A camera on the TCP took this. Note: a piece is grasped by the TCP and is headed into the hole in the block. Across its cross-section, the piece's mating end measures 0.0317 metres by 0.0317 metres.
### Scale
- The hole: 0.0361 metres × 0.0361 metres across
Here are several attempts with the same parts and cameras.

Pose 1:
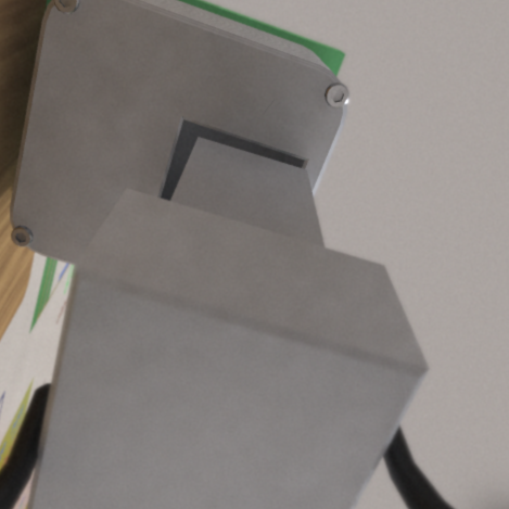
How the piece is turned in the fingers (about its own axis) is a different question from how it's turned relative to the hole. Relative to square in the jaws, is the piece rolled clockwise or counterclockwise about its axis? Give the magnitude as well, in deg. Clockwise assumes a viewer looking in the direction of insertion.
16° clockwise
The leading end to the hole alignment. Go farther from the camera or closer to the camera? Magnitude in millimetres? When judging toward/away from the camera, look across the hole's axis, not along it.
1.0 mm closer
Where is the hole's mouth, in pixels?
(224, 200)
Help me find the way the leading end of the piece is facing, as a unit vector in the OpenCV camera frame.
[0.07, -0.47, 0.88]

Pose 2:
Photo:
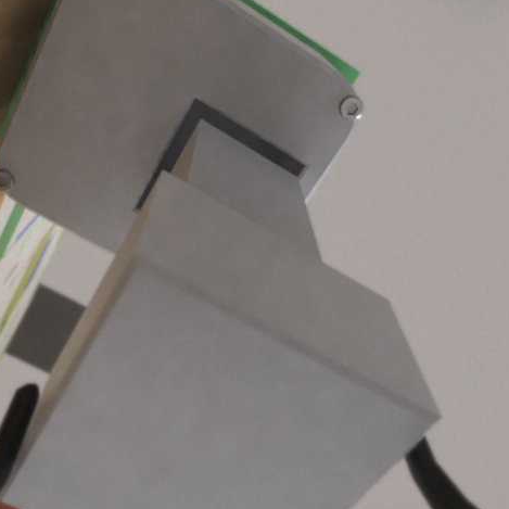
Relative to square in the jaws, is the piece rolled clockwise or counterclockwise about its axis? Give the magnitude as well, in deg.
30° clockwise
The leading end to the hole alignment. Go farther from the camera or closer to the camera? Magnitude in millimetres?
2.0 mm closer
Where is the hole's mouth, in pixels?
(218, 187)
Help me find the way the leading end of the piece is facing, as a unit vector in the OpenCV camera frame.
[0.03, -0.50, 0.87]

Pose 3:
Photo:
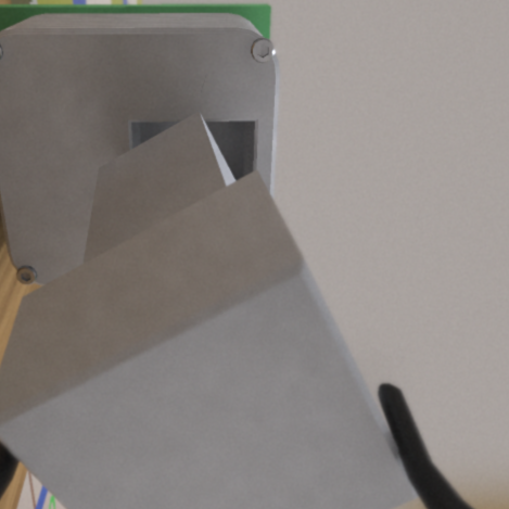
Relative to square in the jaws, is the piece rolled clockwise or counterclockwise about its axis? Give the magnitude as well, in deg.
28° counterclockwise
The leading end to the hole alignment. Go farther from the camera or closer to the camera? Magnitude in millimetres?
2.3 mm farther
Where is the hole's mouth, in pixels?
(194, 182)
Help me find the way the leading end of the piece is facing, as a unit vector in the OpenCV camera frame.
[-0.10, -0.52, 0.85]

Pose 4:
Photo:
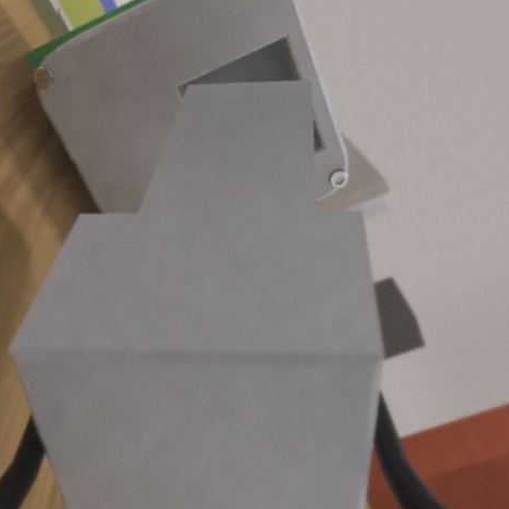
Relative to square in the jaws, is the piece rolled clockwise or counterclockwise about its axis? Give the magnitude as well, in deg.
4° counterclockwise
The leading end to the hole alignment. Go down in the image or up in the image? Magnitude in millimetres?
1.5 mm down
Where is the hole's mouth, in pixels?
(252, 118)
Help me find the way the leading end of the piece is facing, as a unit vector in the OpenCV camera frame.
[0.11, -0.63, 0.77]

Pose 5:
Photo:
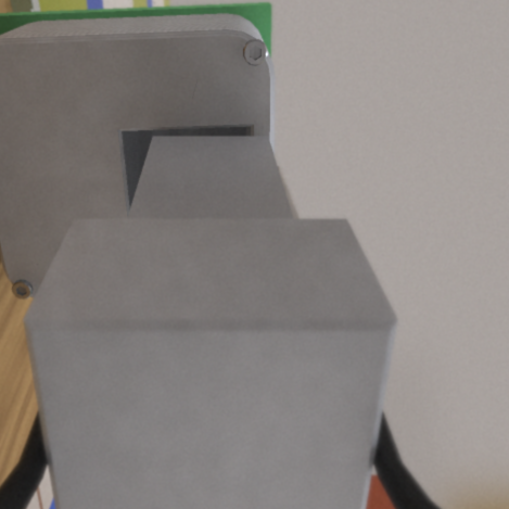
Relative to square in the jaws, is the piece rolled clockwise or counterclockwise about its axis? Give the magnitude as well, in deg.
0°
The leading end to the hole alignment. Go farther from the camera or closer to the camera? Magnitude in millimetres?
1.7 mm farther
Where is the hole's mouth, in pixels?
(189, 192)
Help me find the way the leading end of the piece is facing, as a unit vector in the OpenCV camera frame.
[0.00, -0.51, 0.86]

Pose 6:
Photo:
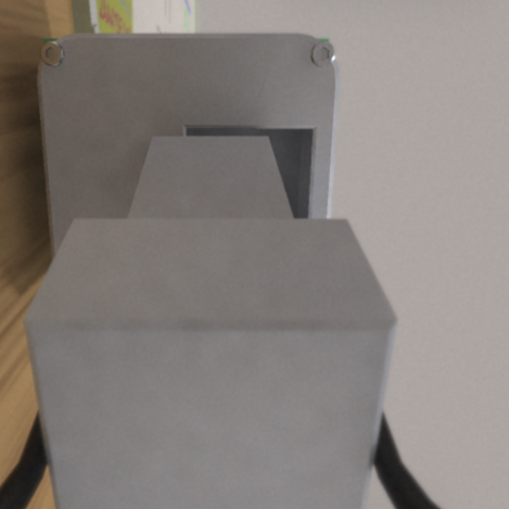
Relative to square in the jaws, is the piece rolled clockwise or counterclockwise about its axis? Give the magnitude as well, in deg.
0°
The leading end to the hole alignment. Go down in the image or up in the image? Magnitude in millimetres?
0.9 mm down
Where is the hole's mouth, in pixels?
(248, 192)
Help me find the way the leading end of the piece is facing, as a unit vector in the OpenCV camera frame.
[0.00, -0.51, 0.86]

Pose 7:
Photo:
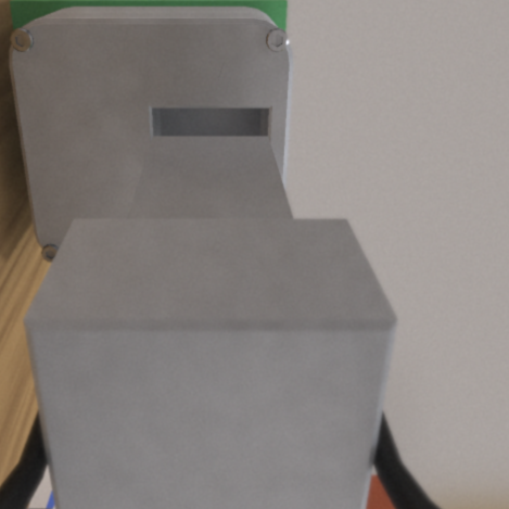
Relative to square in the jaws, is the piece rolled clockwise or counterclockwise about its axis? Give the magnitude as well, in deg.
0°
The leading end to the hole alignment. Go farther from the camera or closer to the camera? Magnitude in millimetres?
0.0 mm
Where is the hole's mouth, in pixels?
(210, 166)
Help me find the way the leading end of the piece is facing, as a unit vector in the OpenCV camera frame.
[0.00, -0.51, 0.86]

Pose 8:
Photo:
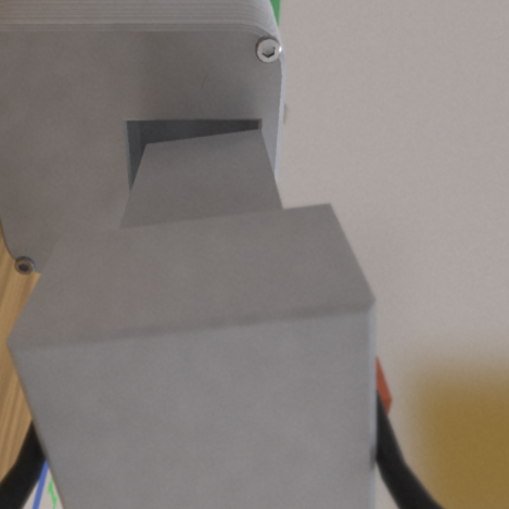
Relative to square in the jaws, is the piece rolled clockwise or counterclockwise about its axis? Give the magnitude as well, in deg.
7° counterclockwise
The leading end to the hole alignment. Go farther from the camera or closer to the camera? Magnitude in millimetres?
1.3 mm closer
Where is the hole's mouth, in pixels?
(193, 180)
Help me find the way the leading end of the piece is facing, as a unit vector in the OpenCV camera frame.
[0.00, -0.51, 0.86]
